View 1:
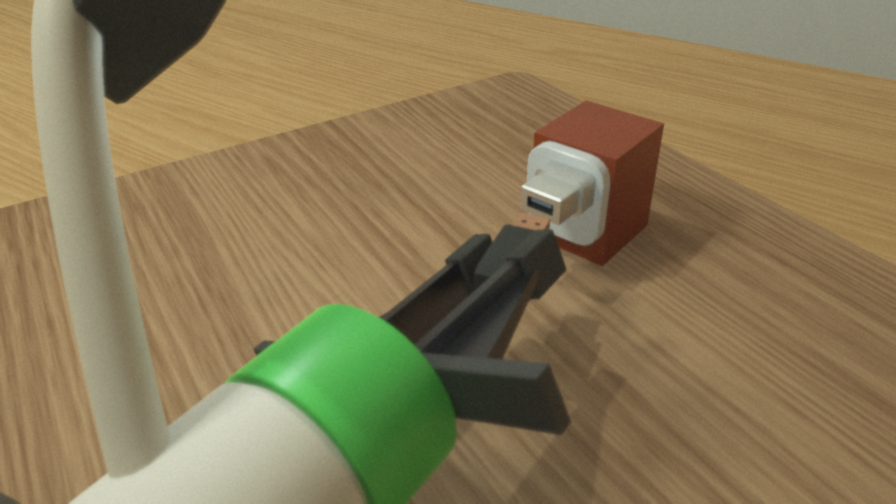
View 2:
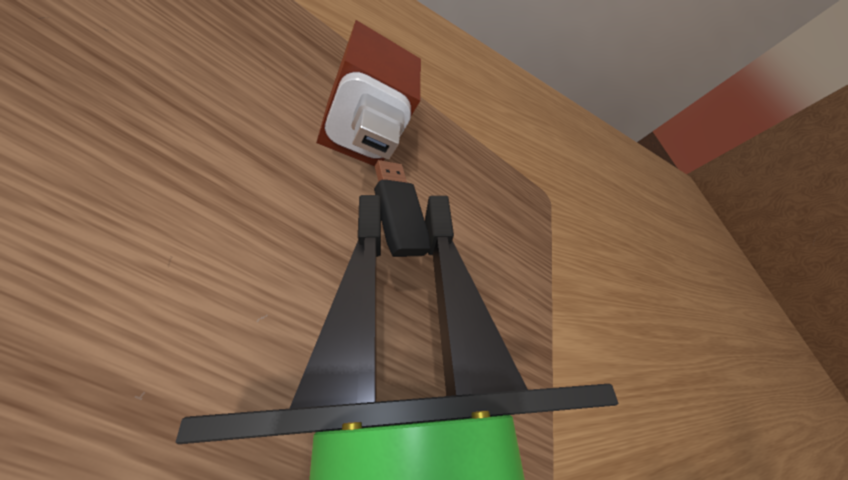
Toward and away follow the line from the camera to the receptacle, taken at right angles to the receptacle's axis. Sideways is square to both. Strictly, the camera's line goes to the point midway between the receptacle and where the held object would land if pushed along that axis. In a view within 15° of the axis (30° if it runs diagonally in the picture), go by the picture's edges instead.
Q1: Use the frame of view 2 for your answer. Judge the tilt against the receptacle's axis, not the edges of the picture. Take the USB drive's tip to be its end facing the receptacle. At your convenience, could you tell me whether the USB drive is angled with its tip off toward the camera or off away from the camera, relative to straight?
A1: Toward

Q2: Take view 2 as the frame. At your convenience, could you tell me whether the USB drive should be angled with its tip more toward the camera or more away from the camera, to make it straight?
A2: Away

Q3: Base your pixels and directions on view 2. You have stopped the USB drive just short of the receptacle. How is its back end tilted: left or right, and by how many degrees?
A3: Right, 16°

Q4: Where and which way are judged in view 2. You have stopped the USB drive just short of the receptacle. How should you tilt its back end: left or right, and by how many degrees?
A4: Left, 16°

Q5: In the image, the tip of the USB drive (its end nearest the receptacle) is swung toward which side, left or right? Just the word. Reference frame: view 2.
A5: left

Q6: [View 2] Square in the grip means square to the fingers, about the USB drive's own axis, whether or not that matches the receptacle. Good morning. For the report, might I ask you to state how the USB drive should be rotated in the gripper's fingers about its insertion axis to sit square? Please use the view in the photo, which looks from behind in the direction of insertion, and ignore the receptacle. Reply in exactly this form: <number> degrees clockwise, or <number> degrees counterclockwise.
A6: 25 degrees counterclockwise

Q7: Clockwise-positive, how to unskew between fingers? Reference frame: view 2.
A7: -25°

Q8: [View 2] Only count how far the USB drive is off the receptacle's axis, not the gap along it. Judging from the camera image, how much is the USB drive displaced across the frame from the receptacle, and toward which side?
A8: 6.8 mm toward the right

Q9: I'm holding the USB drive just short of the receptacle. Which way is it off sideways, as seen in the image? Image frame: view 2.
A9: Right.
